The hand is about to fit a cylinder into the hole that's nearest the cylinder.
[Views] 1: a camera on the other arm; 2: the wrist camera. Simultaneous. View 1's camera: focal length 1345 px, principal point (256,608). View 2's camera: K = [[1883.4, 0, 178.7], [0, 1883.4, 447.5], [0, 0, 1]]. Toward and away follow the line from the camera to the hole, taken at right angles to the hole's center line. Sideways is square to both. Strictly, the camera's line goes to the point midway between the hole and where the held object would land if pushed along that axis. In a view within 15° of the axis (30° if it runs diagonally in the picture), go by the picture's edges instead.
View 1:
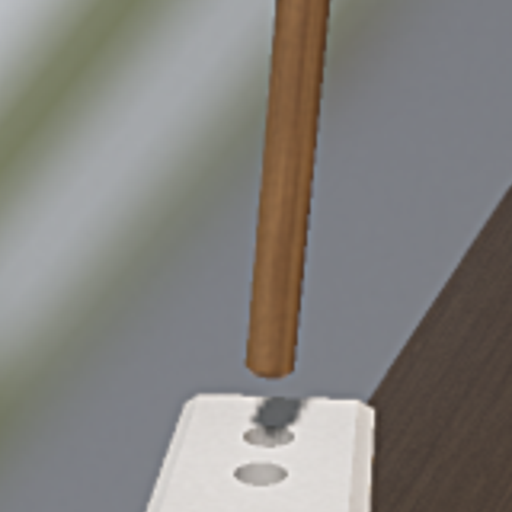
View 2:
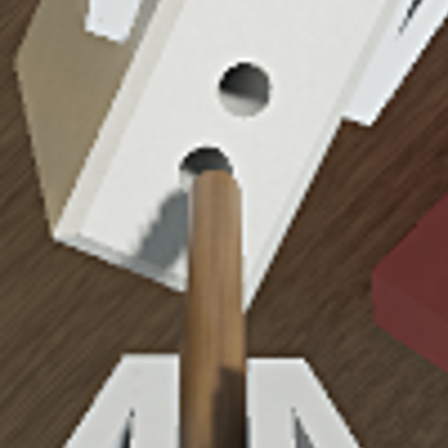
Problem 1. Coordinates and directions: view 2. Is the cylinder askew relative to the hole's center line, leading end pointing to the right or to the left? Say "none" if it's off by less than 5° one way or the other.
right

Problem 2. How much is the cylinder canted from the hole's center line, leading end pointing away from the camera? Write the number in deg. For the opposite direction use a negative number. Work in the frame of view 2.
-3

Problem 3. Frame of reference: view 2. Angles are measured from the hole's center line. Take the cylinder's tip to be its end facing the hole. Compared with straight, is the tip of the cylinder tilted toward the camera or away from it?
The tip is tilted 3° toward the camera.

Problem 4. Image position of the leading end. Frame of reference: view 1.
(268,375)

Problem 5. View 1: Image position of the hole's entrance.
(268,436)

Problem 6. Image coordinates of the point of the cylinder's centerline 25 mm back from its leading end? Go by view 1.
(295,85)

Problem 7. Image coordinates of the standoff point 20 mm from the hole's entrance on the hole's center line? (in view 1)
(269,225)

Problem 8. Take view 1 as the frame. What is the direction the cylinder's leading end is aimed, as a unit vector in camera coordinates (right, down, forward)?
[-0.09, 0.93, 0.36]

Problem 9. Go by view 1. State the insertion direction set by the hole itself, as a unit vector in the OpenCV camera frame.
[0.00, 0.85, 0.52]

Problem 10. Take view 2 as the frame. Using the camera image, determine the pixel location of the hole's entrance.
(205,172)

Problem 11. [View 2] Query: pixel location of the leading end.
(215,191)

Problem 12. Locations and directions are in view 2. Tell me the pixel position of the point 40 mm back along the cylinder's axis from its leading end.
(212,429)

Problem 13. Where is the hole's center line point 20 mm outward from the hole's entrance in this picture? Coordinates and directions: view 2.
(239,239)

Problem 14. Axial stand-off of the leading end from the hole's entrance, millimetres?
6 mm

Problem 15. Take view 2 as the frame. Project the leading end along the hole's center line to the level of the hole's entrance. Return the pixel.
(205,172)

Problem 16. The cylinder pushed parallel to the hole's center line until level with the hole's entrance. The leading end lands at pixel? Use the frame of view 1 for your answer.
(268,436)
